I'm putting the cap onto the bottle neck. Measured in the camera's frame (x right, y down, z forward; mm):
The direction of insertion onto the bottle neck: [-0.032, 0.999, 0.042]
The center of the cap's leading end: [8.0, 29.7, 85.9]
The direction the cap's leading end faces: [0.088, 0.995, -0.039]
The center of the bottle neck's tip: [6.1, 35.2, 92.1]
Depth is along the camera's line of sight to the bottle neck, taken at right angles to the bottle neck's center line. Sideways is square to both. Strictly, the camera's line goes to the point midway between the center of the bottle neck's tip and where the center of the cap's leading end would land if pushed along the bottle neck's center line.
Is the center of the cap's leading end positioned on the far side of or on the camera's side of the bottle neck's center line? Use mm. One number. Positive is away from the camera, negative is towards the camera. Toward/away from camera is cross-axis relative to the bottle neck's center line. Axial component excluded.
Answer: -5.8
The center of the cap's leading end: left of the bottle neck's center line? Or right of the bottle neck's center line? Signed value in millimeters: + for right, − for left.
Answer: 2.3
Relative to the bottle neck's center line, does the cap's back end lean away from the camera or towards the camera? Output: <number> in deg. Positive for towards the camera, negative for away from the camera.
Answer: -4.0
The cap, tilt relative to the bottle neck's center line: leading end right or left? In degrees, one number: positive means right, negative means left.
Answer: 7.3
